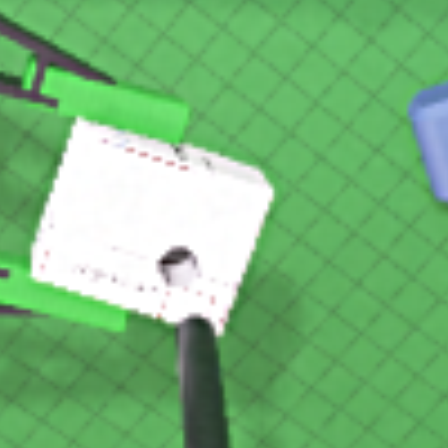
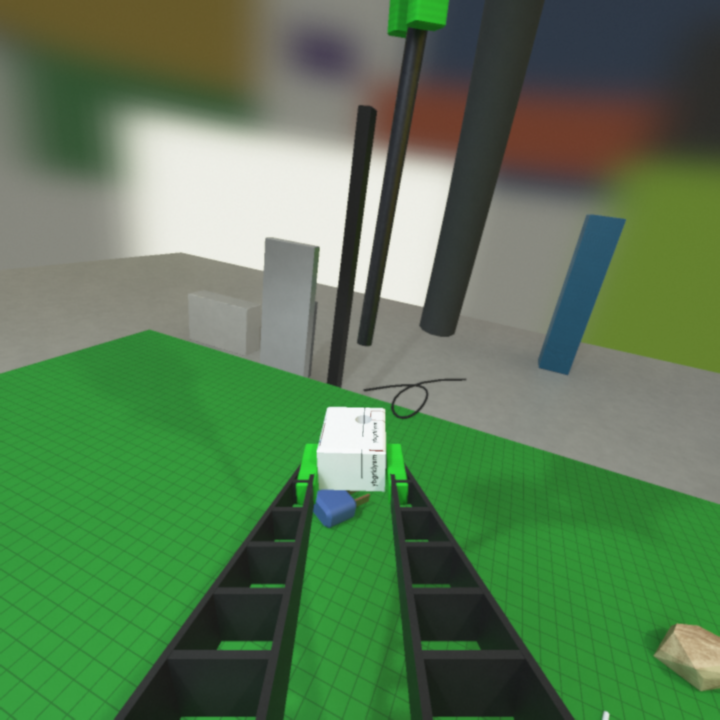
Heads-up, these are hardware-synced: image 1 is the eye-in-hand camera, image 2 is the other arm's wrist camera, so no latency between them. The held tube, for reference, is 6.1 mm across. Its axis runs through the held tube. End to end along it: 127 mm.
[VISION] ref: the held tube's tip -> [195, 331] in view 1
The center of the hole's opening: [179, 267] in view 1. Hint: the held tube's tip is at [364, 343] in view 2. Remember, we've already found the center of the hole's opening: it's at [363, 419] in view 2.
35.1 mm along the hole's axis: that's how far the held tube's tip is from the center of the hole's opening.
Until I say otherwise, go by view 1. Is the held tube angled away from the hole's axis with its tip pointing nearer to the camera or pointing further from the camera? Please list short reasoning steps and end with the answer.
Tip at [195, 331]
30 mm back along its center line: [205, 430]
If it were straight, that would be at [216, 399]
The difference has a component of 27.9 px further from the camera
At about 7.17 px/mm, that's 27.9 / 7.17 = 3.9 mm
Its rear end leans asin(3.9 / 30) = 7° that way, so its tip points nearer to the camera
Final answer: Nearer
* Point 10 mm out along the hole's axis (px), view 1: [184, 284]
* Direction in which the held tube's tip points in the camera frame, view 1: [-0.08, -0.42, 0.90]
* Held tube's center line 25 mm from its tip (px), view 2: [375, 280]
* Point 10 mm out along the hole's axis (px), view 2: [363, 398]
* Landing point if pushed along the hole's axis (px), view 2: [364, 420]
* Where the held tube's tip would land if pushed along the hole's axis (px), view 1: [175, 269]
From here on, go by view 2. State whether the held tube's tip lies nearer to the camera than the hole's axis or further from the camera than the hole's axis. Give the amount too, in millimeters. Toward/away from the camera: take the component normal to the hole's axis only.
0.5 mm nearer
